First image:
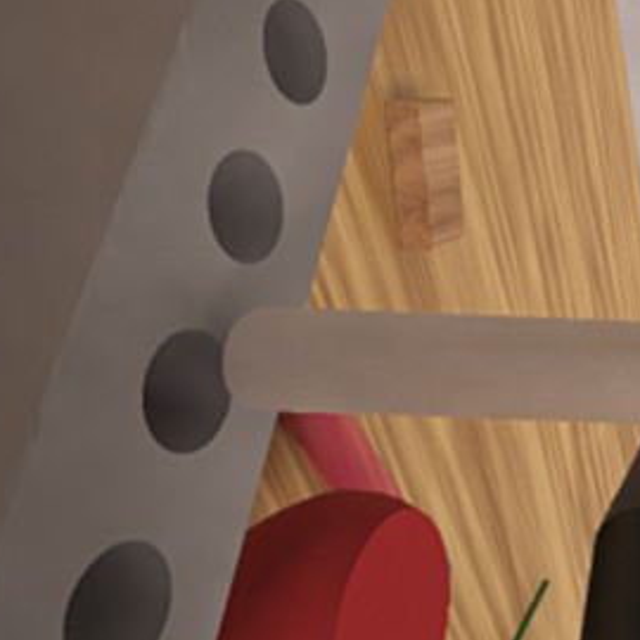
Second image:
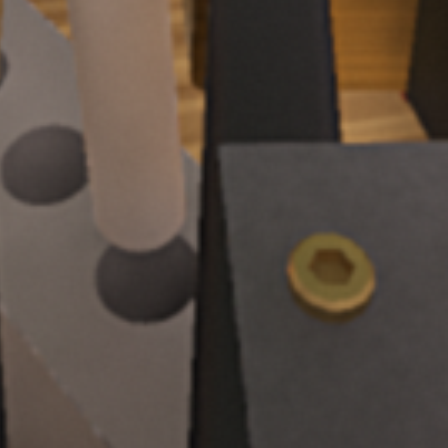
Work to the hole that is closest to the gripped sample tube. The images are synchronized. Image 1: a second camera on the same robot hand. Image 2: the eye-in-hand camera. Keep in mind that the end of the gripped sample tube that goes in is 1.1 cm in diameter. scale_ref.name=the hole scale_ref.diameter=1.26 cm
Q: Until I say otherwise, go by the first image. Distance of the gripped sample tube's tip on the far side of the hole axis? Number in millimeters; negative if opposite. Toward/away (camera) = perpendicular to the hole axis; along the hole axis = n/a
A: 4.4
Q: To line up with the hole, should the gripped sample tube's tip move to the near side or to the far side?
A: near side
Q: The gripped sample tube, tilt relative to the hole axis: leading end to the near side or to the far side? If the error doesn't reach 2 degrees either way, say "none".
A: none
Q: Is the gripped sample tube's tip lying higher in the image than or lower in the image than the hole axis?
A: higher
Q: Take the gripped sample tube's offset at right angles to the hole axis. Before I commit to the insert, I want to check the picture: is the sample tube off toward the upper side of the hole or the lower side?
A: It's off toward the upper side in the picture.
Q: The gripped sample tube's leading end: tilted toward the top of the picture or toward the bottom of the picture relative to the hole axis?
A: up
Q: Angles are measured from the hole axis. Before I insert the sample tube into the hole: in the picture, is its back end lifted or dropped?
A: Dropped
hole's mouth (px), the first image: [190, 390]
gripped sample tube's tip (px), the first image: [254, 357]
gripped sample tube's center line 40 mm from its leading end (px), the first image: [637, 372]
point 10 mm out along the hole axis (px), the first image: [290, 390]
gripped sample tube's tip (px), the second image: [140, 214]
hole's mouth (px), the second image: [147, 274]
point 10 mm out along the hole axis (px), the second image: [137, 216]
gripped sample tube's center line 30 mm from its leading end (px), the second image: [120, 29]
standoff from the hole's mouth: 3.3 mm
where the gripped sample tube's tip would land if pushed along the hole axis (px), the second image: [143, 233]
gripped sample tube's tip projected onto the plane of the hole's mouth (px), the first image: [222, 357]
